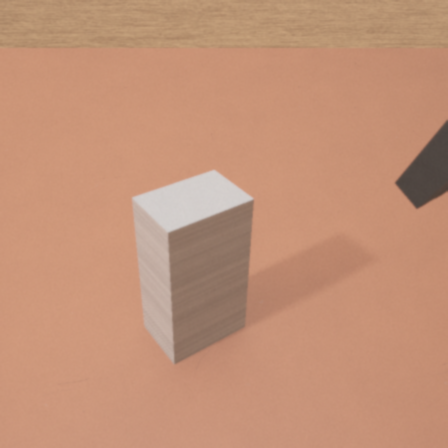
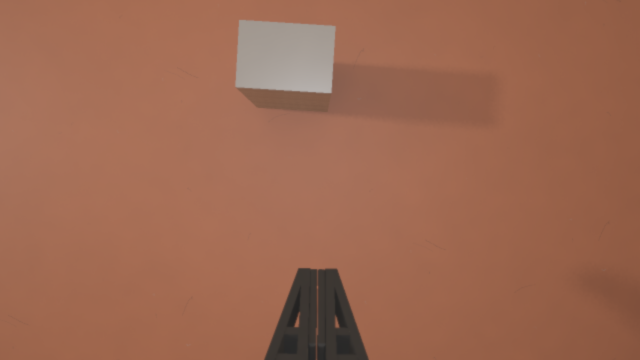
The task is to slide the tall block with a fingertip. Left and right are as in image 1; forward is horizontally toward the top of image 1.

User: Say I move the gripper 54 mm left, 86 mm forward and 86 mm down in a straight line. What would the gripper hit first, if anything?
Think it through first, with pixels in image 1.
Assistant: Path of the gripper's tip: (420, 188) to (203, 244)
Height above the table: 102 mm to 16 mm
After 76 mm, a finger hits the tall block at (251, 223).
Answer: The tall block
